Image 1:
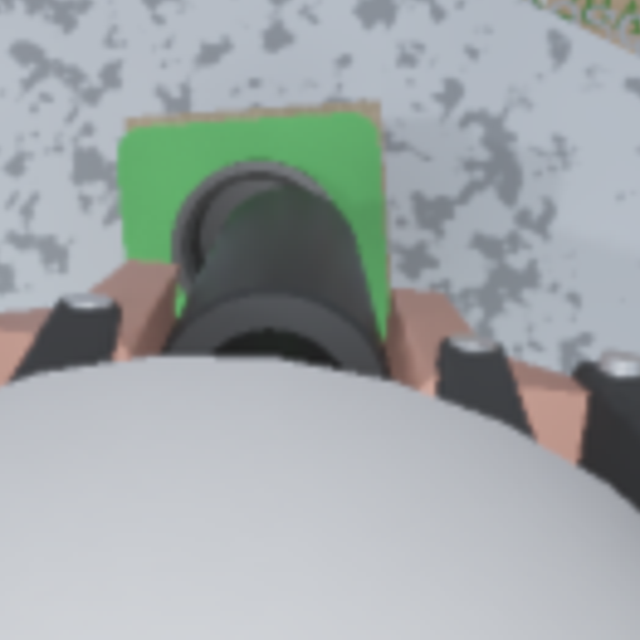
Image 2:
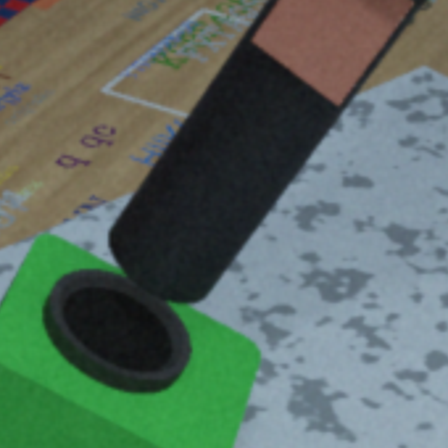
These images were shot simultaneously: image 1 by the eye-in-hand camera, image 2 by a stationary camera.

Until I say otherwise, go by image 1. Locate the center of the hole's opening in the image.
(257, 248)

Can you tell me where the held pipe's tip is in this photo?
(287, 258)

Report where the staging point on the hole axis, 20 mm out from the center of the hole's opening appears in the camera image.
(253, 258)

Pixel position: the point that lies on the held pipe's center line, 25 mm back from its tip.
(284, 282)

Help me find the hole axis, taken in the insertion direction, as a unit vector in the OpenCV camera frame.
[0.04, -0.12, 0.99]

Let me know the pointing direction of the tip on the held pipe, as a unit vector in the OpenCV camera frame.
[0.04, -0.18, 0.98]

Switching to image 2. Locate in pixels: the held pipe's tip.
(160, 260)

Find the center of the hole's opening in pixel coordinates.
(121, 323)

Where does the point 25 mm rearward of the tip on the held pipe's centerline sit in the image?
(211, 189)

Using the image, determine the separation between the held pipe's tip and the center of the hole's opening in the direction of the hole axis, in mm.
17.2

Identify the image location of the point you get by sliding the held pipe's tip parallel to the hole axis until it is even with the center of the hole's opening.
(130, 310)

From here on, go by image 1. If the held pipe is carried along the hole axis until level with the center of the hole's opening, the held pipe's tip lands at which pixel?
(288, 249)

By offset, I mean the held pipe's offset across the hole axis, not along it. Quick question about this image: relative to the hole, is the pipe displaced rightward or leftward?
It's displaced rightward.

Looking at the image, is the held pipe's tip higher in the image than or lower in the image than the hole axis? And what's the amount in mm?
0.2 mm lower

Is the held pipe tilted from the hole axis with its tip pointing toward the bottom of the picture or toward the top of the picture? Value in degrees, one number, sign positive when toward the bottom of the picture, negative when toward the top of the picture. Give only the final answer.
-4

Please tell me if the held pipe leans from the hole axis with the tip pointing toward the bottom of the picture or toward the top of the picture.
Up
